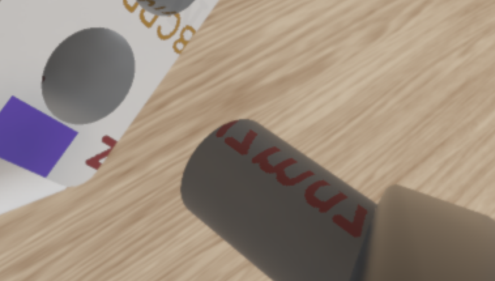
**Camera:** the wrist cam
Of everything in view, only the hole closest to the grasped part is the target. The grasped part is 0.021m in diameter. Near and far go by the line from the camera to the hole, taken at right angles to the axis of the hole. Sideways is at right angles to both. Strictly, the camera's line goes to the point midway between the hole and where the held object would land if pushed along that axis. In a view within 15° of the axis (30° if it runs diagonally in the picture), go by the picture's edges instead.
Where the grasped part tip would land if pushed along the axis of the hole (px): (104, 90)
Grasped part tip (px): (225, 167)
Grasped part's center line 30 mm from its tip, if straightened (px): (348, 245)
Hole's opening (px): (91, 77)
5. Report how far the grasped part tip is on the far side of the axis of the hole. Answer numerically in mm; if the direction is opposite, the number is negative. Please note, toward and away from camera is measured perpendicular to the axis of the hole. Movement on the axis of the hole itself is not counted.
4.8
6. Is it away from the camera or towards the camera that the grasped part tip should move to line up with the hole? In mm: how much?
Towards, 4.8 mm
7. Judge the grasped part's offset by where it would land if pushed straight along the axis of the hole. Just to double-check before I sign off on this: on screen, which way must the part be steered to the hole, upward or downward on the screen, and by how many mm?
Upward, 0.8 mm
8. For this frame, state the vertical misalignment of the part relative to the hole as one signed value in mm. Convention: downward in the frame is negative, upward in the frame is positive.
-0.8 mm
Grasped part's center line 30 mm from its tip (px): (340, 254)
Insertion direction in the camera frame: [-0.78, -0.44, 0.44]
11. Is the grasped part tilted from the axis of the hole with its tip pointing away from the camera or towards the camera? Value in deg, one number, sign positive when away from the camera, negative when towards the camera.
1
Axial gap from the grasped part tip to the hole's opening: 37.8 mm
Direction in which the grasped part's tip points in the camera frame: [-0.74, -0.49, 0.46]
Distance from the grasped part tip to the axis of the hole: 4.9 mm
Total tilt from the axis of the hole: 4°
